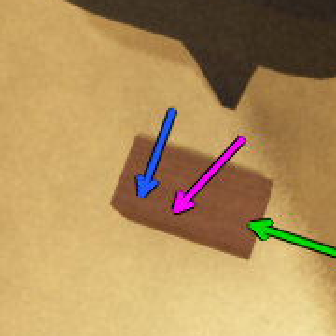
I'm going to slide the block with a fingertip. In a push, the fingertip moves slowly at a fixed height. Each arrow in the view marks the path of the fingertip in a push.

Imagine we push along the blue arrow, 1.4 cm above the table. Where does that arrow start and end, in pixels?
From (172, 111) to (142, 194)

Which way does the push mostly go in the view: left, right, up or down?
down

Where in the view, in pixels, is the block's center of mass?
(195, 201)

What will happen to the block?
It slides, and turns counterclockwise by about 40° (seen from above).
